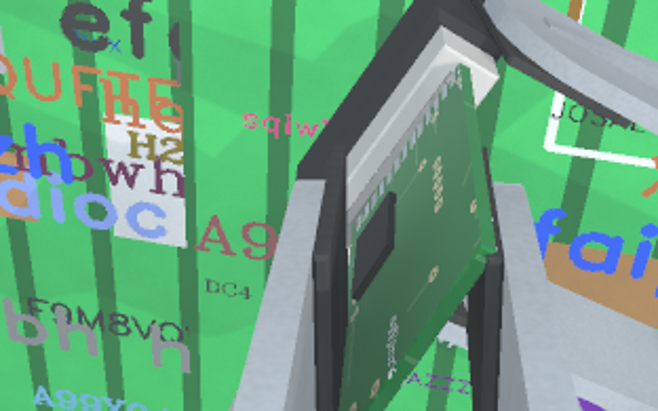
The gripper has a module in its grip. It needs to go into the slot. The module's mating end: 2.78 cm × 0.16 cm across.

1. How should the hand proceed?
Tilt the module's back end 2.6° to the right, pivoting on its leading end. Turn it 3.3° clockwise, as seen from its back end. Shift the module 1.7 mm to the left and 2.1 mm further from the camera. Then slide it straight in.

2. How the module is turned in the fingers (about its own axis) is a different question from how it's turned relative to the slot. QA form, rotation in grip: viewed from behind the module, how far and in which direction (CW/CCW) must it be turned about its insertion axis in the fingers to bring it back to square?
29.9° CCW

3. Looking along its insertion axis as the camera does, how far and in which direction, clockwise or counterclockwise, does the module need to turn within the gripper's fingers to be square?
It needs to turn 29.9° counterclockwise in the fingers.

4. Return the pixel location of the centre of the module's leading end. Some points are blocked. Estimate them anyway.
(409, 148)

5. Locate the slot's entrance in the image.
(397, 163)

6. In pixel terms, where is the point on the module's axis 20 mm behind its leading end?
(408, 229)

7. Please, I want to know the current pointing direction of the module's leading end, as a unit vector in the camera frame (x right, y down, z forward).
[0.03, -0.30, 0.95]

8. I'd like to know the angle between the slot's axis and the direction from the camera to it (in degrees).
29.2°

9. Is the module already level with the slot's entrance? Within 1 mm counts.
Yes

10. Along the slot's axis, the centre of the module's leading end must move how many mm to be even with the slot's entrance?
0.2 mm

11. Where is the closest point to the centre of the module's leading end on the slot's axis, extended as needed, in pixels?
(398, 163)

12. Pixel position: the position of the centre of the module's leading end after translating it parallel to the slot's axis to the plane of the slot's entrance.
(409, 147)
